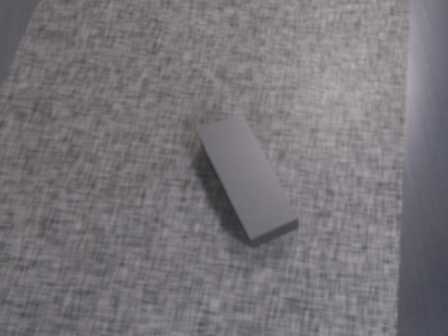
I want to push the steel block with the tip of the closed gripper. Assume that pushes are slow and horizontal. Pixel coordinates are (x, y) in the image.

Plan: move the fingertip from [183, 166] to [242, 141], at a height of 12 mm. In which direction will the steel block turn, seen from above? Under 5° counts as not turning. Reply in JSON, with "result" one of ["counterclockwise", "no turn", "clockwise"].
{"result": "clockwise"}
